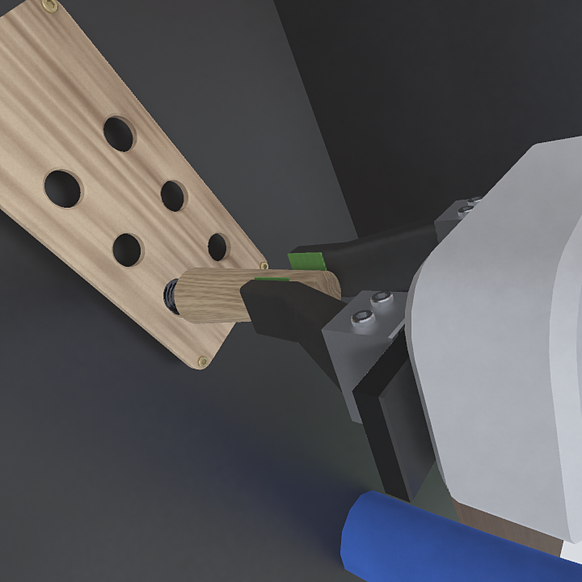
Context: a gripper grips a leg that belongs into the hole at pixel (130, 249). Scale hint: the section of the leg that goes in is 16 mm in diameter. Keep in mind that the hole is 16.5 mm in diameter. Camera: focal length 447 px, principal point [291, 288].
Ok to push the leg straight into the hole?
No. Tilt the leg's tail end 3 deg toward the bottom of the picture, pivoting on its tip. Move the leg 21 mm toward the top of the picture and 7 mm to the near side. Then guide it straight in.
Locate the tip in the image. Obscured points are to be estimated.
[177, 295]
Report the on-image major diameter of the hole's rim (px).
35
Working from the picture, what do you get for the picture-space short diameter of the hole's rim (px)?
32
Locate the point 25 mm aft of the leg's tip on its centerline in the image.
[212, 295]
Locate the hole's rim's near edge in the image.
[113, 249]
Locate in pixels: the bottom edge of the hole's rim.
[130, 267]
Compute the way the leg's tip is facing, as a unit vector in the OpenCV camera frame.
[-0.75, 0.02, 0.67]
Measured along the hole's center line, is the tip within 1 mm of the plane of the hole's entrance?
no
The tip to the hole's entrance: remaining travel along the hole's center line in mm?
29 mm
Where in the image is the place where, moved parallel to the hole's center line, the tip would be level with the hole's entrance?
[144, 293]
